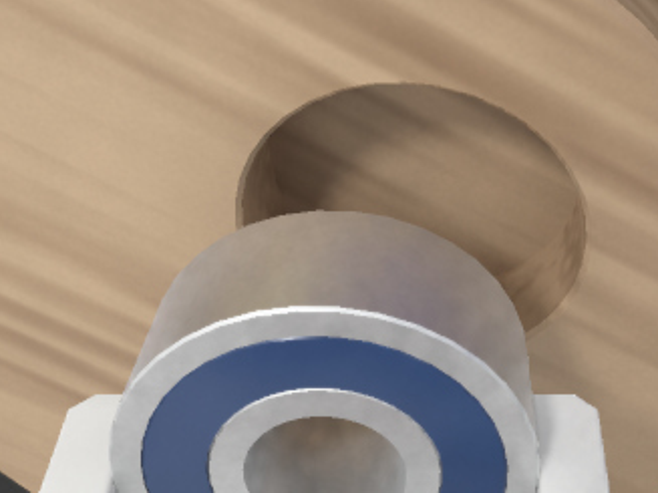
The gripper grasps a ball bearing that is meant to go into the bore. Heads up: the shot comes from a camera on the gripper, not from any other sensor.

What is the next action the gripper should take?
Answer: Tilt the ball bearing's back end 5° left and 4° away from the camera, pivoting on its leading end. Move the ball bearing 5 mm right and 8 mm toward the camera. Then slide it straight in.
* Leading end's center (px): (340, 364)
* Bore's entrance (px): (410, 236)
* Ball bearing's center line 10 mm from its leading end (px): (330, 436)
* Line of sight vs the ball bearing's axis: 46°
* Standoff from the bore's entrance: 15 mm
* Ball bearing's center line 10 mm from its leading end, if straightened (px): (321, 439)
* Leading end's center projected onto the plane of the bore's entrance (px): (363, 272)
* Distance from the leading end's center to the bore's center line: 9 mm
